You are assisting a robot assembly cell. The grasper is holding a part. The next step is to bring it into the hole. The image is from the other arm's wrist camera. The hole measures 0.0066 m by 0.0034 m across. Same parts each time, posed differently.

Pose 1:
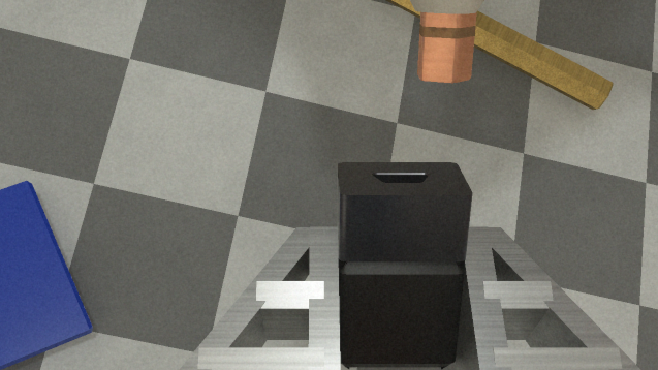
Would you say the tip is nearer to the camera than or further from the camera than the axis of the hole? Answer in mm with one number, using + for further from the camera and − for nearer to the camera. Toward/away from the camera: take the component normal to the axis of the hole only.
+1.9

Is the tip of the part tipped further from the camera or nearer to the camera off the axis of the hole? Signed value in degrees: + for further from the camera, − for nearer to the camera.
-1

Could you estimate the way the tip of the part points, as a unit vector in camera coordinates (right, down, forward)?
[0.00, 0.89, 0.45]

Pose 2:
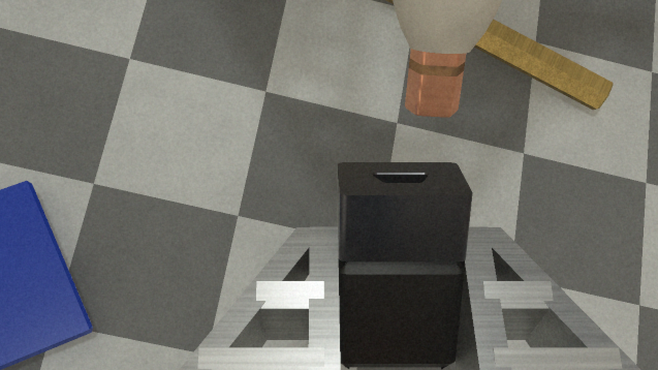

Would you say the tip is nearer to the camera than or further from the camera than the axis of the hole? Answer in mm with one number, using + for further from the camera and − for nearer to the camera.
+2.6

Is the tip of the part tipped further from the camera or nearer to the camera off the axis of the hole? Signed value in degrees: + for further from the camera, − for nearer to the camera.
+3

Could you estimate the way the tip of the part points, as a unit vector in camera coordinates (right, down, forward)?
[-0.04, 0.85, 0.52]

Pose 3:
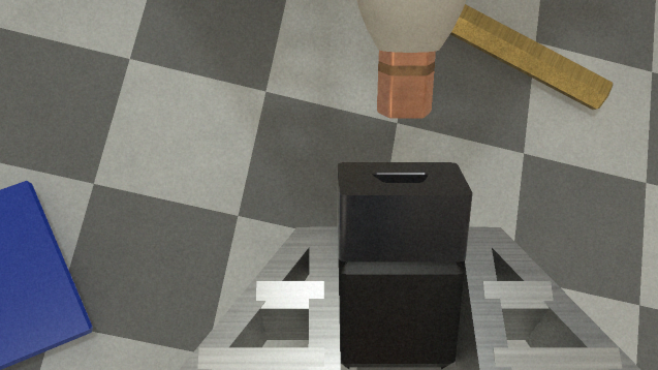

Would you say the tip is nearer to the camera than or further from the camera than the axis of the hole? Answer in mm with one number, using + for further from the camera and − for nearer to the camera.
0.0

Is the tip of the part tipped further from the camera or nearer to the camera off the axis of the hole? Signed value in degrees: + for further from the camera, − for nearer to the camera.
0

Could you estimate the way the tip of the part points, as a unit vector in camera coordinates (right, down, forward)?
[0.00, 0.88, 0.47]

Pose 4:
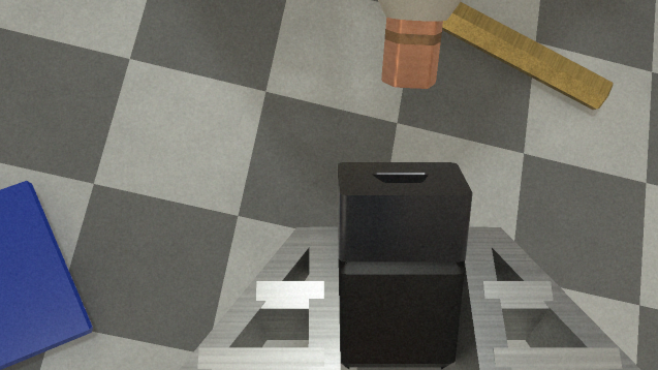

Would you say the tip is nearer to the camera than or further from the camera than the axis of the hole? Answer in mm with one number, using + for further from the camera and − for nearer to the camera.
+1.6

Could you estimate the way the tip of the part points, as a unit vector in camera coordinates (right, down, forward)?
[-0.05, 0.88, 0.47]

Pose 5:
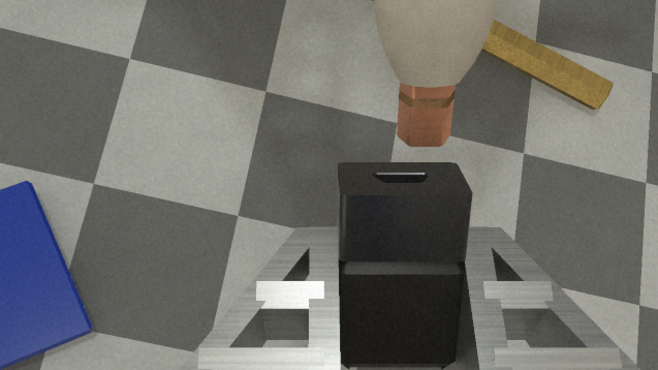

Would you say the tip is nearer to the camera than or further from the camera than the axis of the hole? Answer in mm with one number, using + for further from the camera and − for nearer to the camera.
+0.7

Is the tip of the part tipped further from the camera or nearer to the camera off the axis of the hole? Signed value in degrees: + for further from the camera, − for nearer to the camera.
+9

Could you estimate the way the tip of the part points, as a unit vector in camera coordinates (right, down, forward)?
[0.01, 0.80, 0.60]

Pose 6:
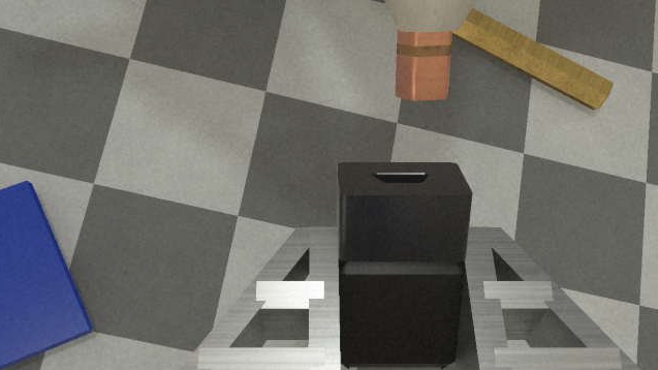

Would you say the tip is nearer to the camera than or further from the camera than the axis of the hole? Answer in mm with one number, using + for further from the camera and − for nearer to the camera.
-0.1

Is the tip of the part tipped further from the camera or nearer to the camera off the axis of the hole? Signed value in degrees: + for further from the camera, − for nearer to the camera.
-1

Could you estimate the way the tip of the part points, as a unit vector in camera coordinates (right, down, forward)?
[0.01, 0.89, 0.45]

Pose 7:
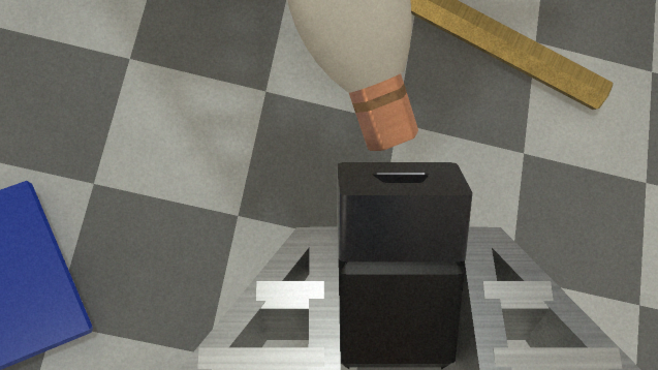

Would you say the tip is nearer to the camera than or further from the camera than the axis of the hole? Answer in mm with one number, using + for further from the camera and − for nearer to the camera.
-0.8

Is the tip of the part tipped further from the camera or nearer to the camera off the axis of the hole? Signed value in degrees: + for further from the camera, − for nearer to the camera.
-4

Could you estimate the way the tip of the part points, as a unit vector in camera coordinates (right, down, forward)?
[0.34, 0.87, 0.35]

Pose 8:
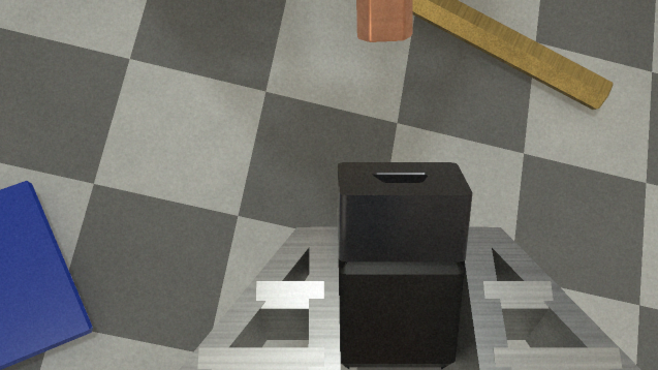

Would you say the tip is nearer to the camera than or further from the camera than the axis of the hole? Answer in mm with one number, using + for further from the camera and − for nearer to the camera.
+3.1

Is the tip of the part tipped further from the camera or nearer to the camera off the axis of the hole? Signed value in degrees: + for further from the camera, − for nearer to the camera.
0

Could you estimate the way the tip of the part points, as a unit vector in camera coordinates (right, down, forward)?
[0.05, 0.88, 0.47]
